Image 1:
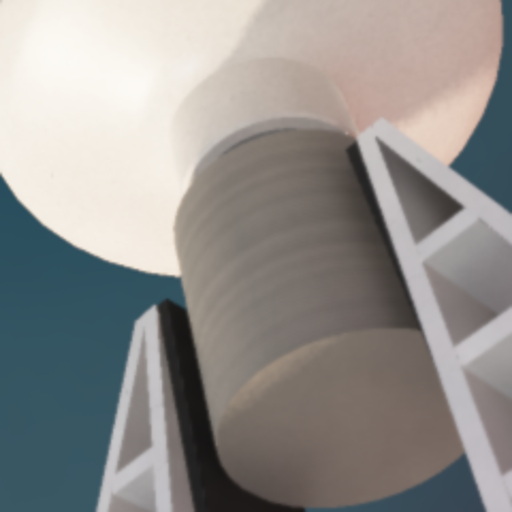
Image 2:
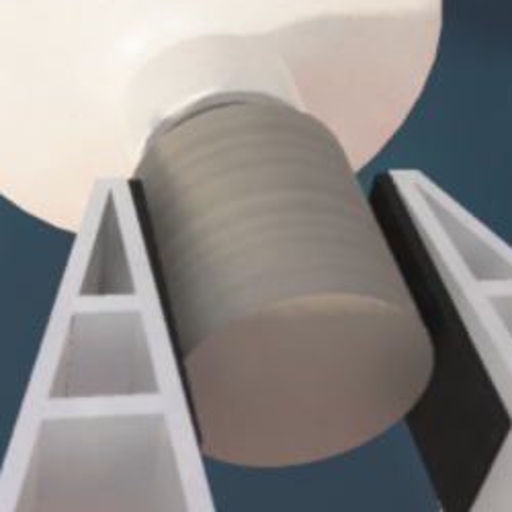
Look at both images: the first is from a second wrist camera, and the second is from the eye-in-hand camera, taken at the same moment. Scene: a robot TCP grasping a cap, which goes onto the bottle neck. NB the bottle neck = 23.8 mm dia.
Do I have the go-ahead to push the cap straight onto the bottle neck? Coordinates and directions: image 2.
Yes. It's lined up and straight, so slide it straight on.
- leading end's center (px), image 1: [288, 219]
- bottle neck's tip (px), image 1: [277, 190]
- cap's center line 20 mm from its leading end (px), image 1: [329, 346]
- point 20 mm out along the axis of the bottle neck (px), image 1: [316, 310]
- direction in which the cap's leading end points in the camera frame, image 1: [-0.11, -0.61, 0.78]
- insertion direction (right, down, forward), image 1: [-0.11, -0.61, 0.78]
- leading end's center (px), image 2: [236, 190]
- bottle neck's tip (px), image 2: [225, 161]
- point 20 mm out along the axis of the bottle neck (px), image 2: [263, 276]
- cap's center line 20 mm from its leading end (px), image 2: [276, 312]
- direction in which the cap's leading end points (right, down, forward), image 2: [-0.11, -0.61, 0.78]
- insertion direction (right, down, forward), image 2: [-0.11, -0.61, 0.78]
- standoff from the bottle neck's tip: 0.5 cm
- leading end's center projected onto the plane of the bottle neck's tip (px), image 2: [227, 161]
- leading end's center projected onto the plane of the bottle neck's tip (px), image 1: [278, 189]
